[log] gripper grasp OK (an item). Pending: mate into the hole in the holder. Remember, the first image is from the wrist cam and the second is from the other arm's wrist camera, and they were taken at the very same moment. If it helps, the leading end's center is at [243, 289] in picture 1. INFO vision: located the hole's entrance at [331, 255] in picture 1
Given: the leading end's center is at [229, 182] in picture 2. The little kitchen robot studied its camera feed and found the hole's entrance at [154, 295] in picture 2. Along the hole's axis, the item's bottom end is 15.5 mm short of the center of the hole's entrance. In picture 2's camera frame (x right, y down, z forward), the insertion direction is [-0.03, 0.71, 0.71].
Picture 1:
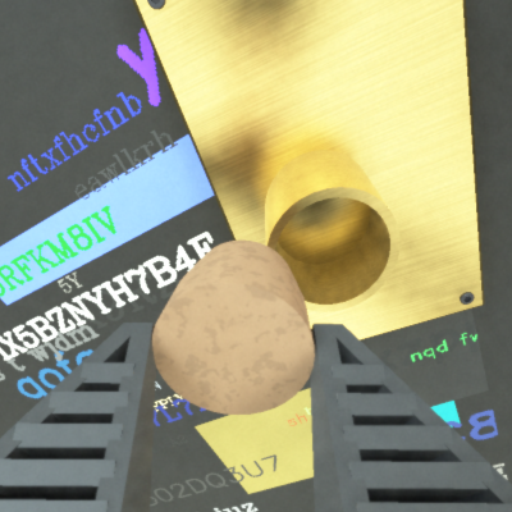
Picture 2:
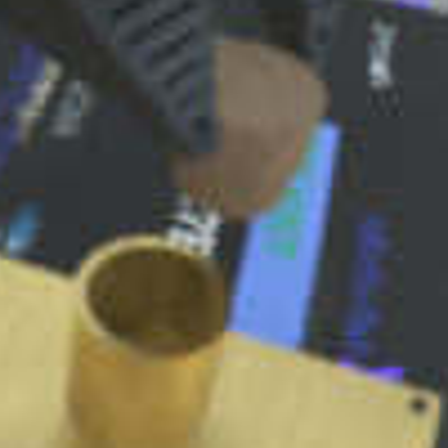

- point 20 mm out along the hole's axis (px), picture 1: [345, 300]
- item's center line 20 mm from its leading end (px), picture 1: [233, 347]
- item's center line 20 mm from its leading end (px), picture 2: [249, 95]
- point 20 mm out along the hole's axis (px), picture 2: [166, 218]
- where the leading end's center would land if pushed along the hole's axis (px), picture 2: [217, 240]
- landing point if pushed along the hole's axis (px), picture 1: [245, 256]
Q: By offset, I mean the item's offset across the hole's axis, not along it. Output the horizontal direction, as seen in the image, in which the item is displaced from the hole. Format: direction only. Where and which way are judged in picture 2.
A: right
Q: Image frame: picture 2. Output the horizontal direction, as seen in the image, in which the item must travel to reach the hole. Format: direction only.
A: left
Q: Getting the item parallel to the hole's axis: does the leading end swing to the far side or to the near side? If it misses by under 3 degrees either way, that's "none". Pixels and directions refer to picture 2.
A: none
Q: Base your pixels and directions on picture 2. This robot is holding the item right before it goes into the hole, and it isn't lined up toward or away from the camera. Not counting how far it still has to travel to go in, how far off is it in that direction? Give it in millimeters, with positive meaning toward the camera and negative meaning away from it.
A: -17 mm
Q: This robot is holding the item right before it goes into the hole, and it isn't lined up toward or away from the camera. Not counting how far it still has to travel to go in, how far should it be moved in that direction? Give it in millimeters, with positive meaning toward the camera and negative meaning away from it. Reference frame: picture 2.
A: +17 mm
